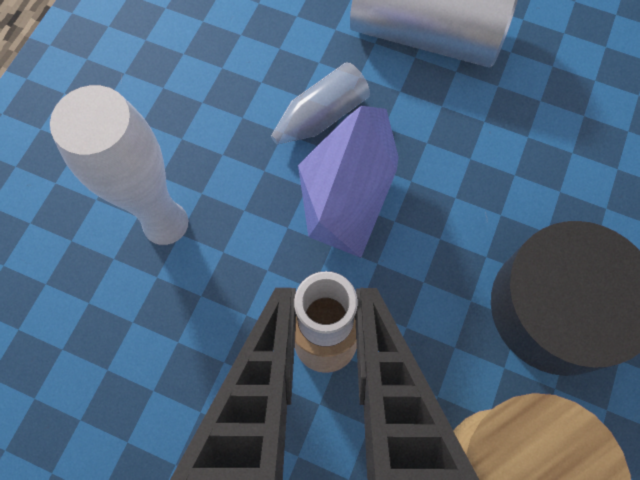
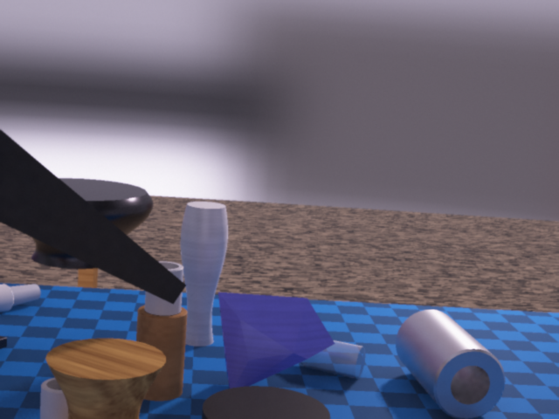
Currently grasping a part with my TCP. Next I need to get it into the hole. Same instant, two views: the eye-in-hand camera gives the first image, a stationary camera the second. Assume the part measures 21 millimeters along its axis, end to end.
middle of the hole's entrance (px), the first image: (325, 318)
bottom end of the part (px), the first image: (325, 317)
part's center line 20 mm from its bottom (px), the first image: (325, 302)
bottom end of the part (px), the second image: (162, 310)
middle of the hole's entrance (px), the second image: (162, 310)
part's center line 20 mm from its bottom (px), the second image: (165, 268)
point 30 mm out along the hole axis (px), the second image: (166, 248)
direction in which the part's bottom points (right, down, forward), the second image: [-0.08, 0.98, 0.18]
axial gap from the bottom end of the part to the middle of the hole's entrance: 0.2 mm
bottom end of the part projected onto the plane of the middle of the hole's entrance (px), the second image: (162, 310)
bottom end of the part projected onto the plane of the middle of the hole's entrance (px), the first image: (325, 318)
